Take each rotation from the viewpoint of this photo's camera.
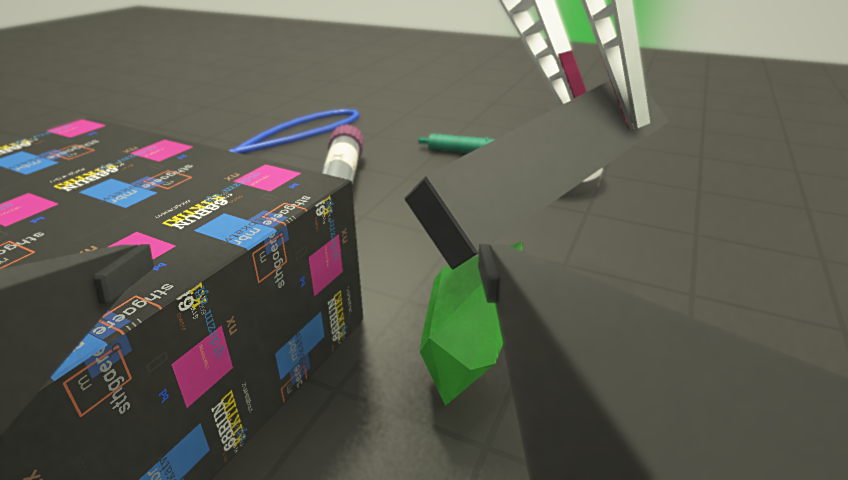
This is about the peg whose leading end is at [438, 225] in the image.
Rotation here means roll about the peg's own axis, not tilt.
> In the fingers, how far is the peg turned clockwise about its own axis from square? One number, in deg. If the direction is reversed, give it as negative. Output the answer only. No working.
-11.9
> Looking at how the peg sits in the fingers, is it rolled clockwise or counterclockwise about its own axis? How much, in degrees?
11.9° counterclockwise
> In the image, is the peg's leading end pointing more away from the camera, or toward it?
Toward
